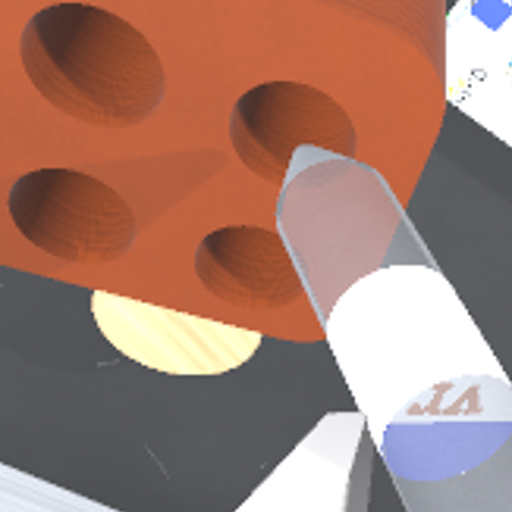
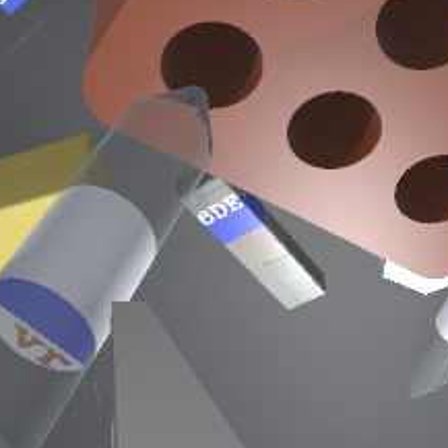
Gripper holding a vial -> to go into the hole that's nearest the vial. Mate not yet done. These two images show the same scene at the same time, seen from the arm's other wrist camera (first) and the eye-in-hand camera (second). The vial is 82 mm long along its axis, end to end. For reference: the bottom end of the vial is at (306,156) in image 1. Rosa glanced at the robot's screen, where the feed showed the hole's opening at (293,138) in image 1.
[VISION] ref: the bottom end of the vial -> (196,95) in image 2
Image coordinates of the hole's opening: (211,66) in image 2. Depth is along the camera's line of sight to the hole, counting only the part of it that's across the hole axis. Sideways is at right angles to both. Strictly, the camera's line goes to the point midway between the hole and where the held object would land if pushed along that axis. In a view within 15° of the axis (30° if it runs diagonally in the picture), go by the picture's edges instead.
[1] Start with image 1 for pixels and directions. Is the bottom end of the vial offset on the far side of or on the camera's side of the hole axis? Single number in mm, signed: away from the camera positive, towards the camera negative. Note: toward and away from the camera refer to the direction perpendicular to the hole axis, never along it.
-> -2.6

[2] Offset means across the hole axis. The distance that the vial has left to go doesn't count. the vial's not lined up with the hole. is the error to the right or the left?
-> to the right
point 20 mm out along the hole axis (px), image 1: (278,212)
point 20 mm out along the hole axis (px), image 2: (216,127)
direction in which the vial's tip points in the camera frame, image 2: [0.44, -0.67, 0.60]
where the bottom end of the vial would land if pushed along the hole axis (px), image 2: (195,72)
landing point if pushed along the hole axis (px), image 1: (311,128)

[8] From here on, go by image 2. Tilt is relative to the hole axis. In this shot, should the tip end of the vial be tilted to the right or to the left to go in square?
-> It should be tilted to the left.
